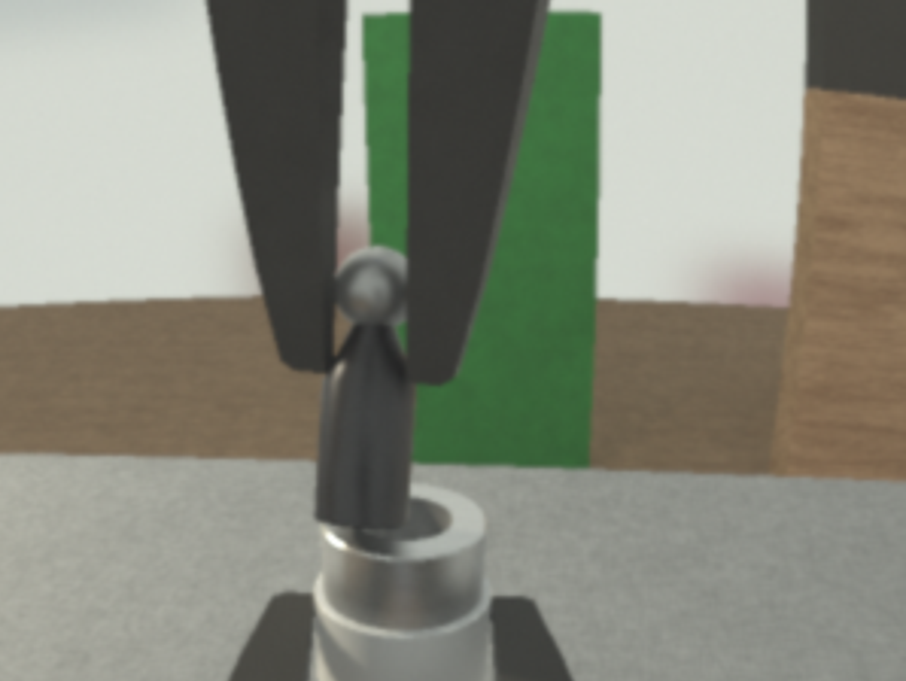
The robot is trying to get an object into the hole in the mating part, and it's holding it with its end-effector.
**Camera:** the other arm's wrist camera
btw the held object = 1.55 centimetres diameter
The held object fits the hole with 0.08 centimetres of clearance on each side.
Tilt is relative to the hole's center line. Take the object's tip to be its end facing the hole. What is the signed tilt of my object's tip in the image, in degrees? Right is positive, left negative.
-3°
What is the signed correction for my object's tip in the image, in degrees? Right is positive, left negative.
3°
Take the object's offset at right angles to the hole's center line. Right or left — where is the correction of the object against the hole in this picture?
Right
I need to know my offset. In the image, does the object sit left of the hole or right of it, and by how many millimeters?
Left of it, 7.4 mm
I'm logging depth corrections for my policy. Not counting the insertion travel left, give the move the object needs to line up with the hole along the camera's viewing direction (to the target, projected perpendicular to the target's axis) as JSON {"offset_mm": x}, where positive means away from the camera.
{"offset_mm": 8.5}
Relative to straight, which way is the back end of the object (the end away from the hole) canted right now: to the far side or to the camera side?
Far side
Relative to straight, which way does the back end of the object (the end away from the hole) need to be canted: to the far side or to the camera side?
Camera side
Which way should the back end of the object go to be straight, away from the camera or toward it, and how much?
Toward the camera, 20 degrees.
